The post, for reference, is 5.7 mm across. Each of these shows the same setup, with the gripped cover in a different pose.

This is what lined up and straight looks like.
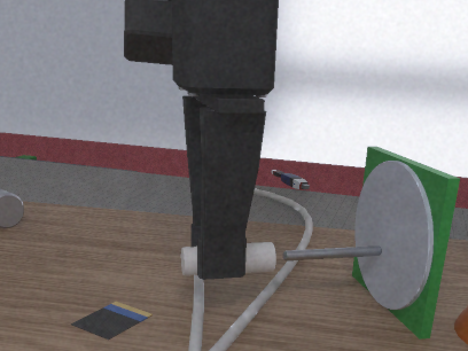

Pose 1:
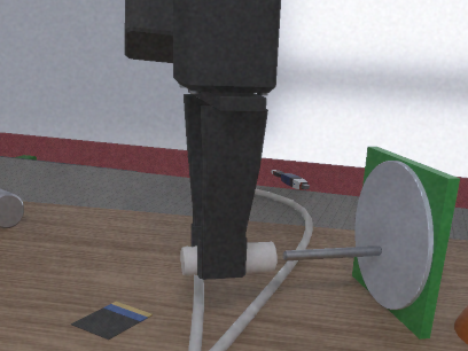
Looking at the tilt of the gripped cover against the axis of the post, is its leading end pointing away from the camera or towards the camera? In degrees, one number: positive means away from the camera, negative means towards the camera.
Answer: 0
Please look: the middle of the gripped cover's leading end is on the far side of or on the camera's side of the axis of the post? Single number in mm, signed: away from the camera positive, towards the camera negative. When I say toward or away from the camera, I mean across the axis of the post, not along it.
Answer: -3
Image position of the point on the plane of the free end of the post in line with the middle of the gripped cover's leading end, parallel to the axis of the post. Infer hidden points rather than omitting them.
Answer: [285, 255]
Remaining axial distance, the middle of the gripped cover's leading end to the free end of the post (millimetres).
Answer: 7 mm

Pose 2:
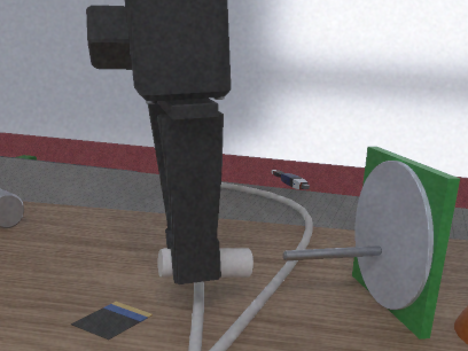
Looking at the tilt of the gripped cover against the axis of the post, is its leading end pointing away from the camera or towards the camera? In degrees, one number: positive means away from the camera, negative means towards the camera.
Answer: 6
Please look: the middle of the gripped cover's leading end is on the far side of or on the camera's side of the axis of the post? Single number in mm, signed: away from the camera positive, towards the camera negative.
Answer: 7
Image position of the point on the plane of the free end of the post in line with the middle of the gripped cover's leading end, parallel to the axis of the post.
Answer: [280, 260]
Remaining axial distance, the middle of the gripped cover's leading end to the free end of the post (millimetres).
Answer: 19 mm

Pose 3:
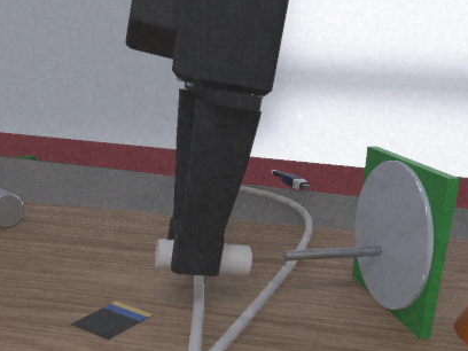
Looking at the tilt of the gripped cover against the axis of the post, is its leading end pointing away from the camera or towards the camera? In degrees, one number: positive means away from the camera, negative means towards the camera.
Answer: 3
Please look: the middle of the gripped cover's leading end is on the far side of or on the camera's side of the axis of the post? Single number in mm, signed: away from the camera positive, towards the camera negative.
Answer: 1
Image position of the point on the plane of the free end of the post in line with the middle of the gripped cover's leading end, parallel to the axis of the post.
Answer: [283, 258]
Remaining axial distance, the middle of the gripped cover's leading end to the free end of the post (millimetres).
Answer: 20 mm

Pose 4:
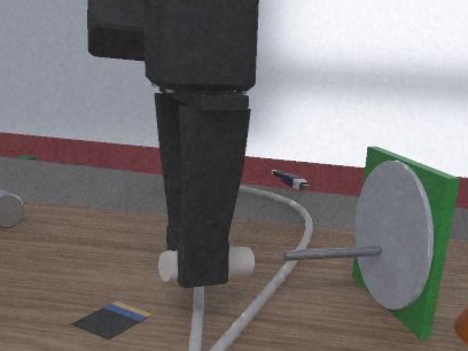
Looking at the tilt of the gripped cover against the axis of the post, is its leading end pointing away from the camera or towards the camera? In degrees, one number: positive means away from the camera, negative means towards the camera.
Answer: 22
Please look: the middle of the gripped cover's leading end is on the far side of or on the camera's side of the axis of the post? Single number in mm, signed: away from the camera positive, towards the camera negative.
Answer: 1
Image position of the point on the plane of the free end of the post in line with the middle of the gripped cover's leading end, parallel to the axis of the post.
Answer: [283, 259]
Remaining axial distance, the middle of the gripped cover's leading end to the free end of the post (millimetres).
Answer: 21 mm

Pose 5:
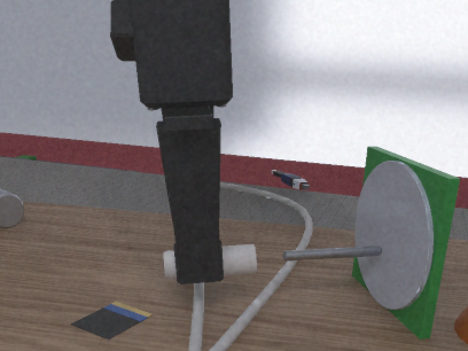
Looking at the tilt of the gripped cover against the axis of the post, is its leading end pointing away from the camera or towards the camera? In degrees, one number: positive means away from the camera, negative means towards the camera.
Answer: -9
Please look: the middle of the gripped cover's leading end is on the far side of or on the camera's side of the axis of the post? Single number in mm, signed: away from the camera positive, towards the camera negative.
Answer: 2
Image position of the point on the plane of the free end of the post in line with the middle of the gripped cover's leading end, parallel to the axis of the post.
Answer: [282, 257]
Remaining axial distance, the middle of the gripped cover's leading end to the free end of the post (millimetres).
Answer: 16 mm

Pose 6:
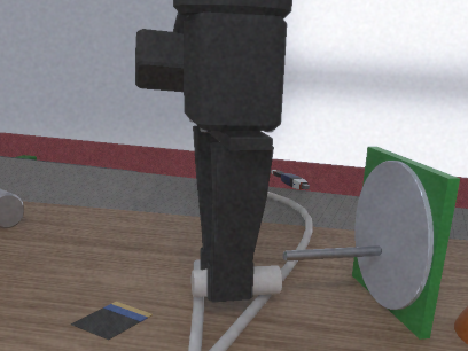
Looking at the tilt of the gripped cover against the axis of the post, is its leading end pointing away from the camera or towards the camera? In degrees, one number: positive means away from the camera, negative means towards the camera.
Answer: -1
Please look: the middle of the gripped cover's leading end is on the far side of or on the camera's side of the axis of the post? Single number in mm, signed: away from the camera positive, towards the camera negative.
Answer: 12
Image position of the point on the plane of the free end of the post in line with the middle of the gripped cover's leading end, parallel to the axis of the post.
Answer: [278, 279]
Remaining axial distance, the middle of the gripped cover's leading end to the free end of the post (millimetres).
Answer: 0 mm

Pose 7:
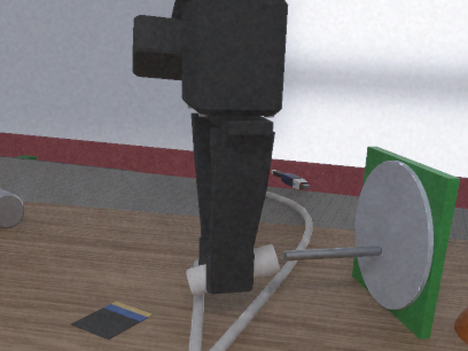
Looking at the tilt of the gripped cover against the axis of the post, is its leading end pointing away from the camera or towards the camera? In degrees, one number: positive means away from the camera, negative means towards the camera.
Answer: -13
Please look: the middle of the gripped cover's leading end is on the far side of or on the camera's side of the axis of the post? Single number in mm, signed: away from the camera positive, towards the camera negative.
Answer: -1
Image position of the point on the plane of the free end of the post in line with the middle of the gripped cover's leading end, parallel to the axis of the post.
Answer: [284, 257]
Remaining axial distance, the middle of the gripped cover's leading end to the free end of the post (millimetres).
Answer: 5 mm
